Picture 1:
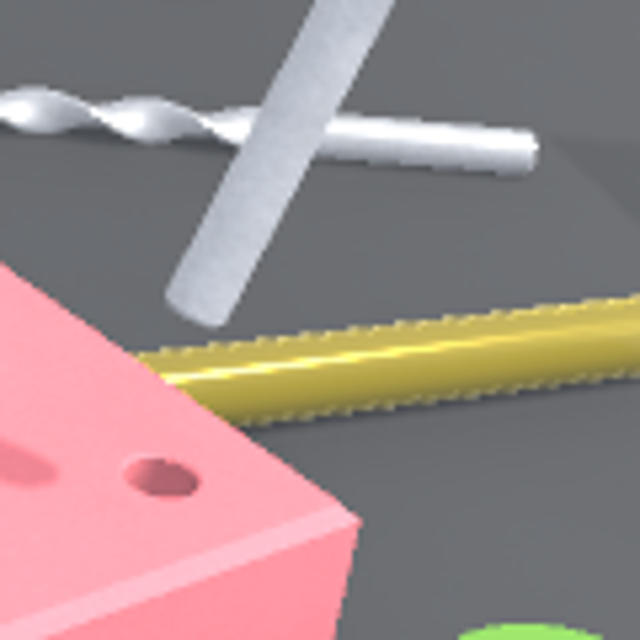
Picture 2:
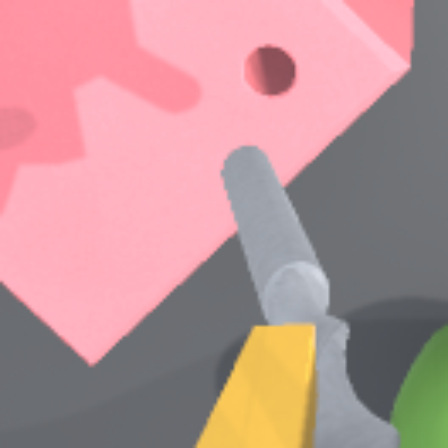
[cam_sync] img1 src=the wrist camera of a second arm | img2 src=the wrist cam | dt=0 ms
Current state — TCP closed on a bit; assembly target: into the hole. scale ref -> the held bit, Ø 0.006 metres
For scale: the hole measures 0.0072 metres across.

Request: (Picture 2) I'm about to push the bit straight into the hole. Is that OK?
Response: Not yet. Swing the bit's rear end 12.6° left and 17.7° away from the camera, pivoting on its leading end. Shift the bit 1.0 mm left and 2.7 mm towards the camera. Then slide it straight in.
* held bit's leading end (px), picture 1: (192,314)
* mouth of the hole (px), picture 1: (160,475)
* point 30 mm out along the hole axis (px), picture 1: (212,188)
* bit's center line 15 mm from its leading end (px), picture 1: (269,166)
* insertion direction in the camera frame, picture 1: [-0.16, 0.79, 0.59]
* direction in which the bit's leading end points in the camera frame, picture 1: [-0.46, 0.82, 0.36]
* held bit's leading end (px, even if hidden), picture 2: (245,169)
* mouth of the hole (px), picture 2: (269,72)
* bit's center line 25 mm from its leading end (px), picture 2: (278,253)
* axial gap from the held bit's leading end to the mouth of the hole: 18.9 mm
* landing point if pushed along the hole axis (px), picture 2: (270,92)
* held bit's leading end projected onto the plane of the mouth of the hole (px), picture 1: (160,491)
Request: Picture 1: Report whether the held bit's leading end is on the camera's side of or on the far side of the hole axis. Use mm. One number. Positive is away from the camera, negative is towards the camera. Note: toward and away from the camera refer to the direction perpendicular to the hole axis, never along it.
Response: -2.9
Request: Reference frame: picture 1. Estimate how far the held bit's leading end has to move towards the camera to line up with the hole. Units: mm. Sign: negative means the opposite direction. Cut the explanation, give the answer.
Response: -2.9
